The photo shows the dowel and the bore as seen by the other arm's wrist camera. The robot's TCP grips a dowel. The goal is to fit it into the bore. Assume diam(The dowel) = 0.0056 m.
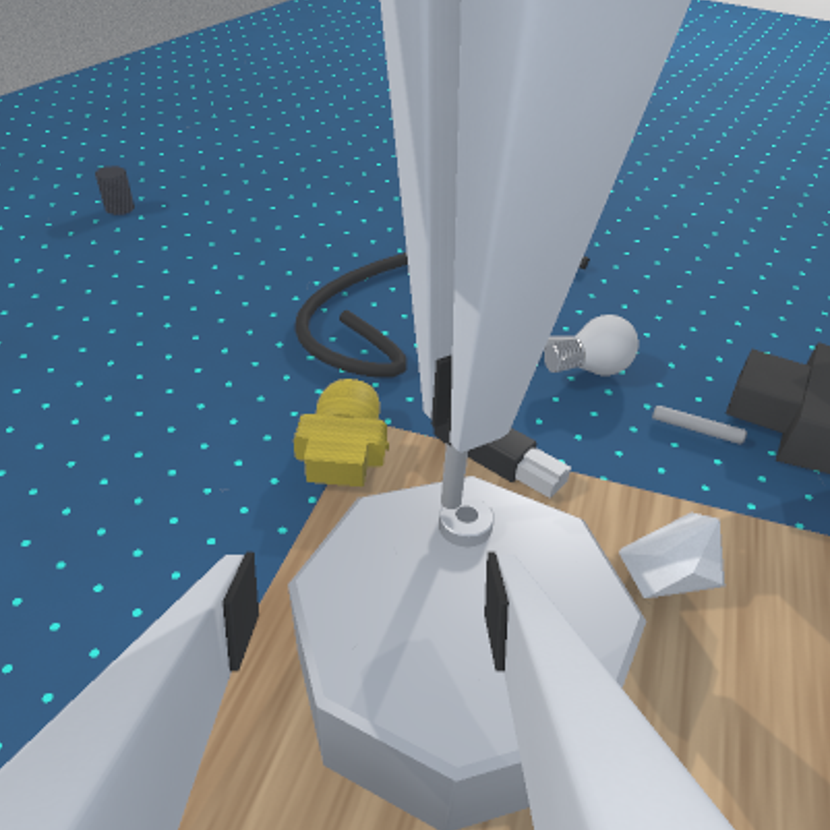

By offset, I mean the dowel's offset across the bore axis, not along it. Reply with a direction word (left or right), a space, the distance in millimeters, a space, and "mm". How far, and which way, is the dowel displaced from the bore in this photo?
left 4.7 mm
